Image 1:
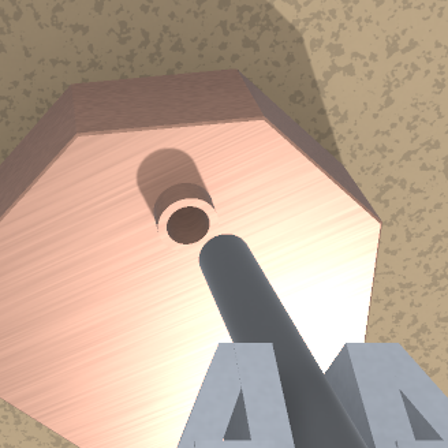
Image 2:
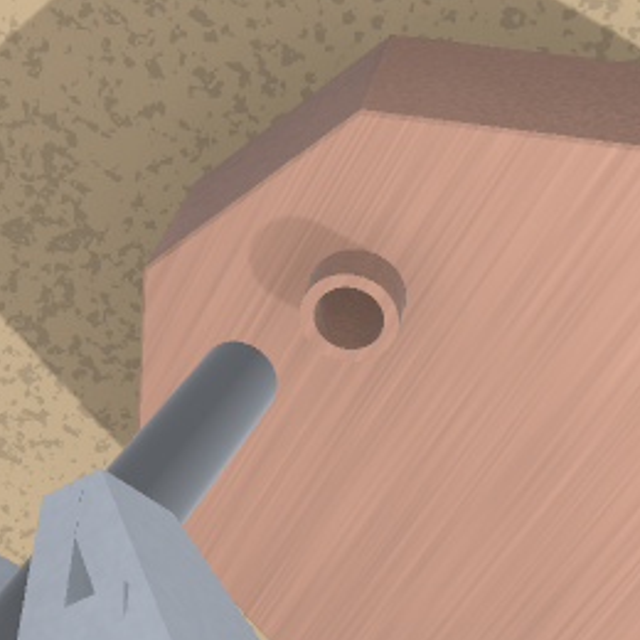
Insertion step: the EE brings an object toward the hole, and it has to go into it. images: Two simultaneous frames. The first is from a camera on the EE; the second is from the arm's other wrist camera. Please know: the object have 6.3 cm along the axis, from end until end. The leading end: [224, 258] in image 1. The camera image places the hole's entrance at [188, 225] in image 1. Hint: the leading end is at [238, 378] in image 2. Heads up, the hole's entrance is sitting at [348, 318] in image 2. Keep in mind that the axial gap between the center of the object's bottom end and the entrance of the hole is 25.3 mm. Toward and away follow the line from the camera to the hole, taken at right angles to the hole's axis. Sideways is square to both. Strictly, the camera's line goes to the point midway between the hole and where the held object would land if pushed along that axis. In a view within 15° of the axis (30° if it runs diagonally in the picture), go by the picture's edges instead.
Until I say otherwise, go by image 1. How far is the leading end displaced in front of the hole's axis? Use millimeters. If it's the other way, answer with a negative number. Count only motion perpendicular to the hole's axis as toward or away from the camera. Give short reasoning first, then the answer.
Image 1: leading end at [224, 258], hole at [188, 225]
Image 2: leading end at [238, 378], hole at [348, 318]
Let g be the gap along the axis, d the offset away from image 1's camera, and s the offset to the right in image 1
s ≈ 3.4 mm
In image 1 it looks 5.4 mm out along the axis: 0.5 g + 0.86 d - 0.02 s = 5.4
In image 2 it looks -6.9 mm across the axis (right is positive): 0.95 d + 0.32 s = -6.9
Solving: g = 25.4 mm, d = -8.4 mm
=> 8.4

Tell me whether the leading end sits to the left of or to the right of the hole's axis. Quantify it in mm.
Right, 3.4 mm

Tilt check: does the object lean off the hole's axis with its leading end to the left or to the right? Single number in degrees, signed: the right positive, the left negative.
-3

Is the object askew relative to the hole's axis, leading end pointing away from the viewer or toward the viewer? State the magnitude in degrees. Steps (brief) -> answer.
If it were straight, the object would be seen about 33° from end-on
It's seen about 25° from end-on
Its rear end leans 33 - 25 = 8° toward the viewer, so its leading end points away from the viewer
=> Away, 8°
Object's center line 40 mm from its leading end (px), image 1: [311, 428]
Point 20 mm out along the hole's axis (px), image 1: [209, 294]
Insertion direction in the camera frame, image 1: [0.00, -0.56, 0.83]
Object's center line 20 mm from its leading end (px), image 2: [151, 487]
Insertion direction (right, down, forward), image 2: [0.28, -0.45, 0.84]
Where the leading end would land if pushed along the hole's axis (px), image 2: [295, 244]
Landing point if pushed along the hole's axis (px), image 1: [194, 172]
